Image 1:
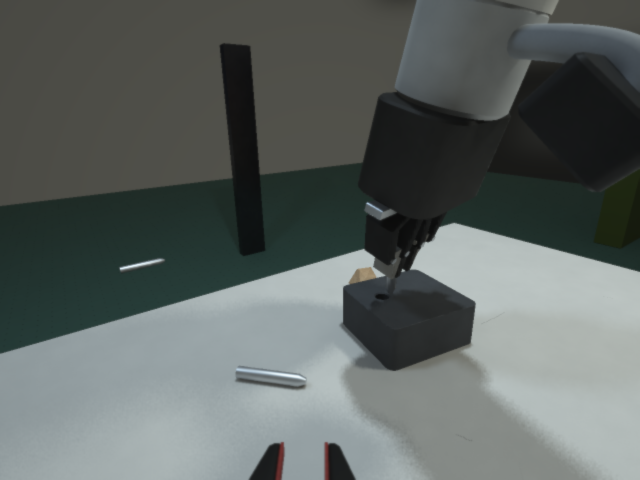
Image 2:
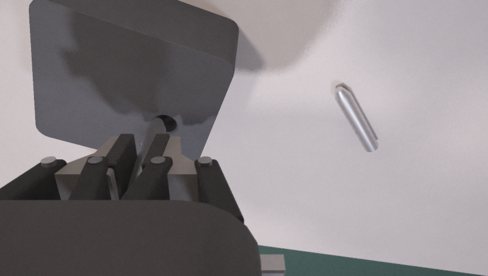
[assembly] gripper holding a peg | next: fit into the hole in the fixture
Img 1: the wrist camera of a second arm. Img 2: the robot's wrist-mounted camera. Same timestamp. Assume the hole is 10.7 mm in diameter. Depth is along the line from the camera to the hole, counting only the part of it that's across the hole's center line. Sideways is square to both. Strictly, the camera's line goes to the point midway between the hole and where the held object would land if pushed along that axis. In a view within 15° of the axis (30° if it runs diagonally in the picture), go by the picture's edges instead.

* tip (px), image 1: (390, 292)
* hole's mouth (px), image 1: (382, 295)
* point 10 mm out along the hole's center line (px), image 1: (382, 284)
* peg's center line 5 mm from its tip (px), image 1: (390, 286)
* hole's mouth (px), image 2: (164, 124)
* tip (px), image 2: (158, 121)
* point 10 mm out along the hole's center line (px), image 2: (160, 140)
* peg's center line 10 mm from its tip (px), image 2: (154, 136)
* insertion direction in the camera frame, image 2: [0.05, -0.70, 0.71]
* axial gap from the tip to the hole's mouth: 5.3 mm
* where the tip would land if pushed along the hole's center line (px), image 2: (160, 113)
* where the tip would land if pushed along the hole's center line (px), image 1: (389, 298)

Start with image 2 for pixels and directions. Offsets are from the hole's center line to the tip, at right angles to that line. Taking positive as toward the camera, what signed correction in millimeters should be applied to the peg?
-6.1 mm

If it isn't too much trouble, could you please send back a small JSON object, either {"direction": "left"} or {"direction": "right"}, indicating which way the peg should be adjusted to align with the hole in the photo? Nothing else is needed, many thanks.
{"direction": "right"}

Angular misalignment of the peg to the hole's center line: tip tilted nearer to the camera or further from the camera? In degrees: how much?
further, 4°
